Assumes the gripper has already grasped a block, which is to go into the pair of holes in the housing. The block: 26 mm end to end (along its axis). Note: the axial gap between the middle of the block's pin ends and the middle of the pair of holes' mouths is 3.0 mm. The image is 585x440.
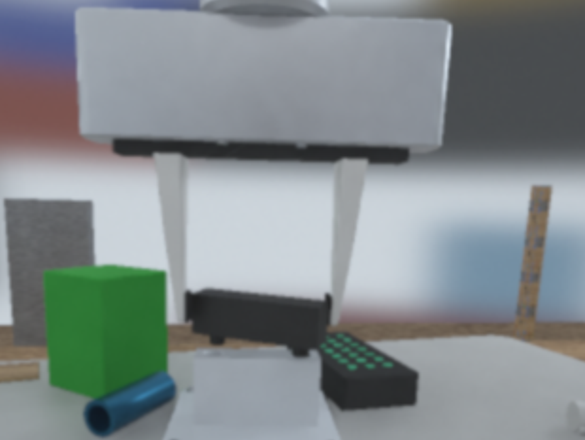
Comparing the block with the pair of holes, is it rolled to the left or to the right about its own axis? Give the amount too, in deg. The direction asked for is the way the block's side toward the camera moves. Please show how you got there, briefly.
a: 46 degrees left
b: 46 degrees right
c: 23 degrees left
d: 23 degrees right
Across its lower end, its midline runs from [210, 342] to [308, 357]
Matched to the pair of holes, that would run from [204, 348] to [310, 350]
So it's rolled about 23° to the left
Answer: c
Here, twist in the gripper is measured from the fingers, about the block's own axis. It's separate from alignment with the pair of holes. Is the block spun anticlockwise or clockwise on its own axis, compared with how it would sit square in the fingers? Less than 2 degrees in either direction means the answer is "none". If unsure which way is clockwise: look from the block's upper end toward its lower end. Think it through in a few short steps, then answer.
Across its lower end, its midline runs from [210, 342] to [308, 357]
Square in the fingers, that would run from [204, 348] to [310, 350]
So it's rolled about 22° clockwise
Answer: clockwise
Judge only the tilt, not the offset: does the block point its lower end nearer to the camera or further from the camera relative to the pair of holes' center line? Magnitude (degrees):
3 degrees further
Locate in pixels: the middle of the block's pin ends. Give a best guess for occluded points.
[257, 349]
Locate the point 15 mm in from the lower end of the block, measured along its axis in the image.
[258, 319]
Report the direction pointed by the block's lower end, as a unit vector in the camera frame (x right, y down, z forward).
[-0.03, 0.97, 0.24]
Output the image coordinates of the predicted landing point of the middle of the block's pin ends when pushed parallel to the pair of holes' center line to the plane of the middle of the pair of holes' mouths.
[257, 355]
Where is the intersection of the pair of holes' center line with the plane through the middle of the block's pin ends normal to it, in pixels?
[257, 348]
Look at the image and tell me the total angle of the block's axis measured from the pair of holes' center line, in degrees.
3
